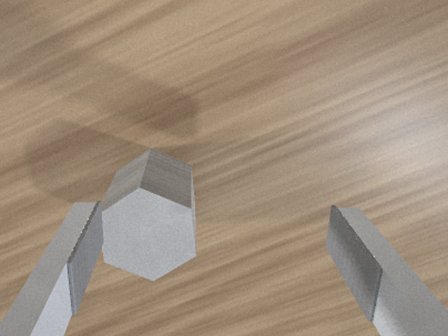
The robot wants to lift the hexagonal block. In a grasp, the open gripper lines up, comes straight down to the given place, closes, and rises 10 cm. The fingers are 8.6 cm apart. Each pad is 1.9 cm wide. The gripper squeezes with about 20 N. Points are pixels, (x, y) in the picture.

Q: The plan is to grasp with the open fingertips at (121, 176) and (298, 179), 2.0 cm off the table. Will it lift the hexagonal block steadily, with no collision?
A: No.
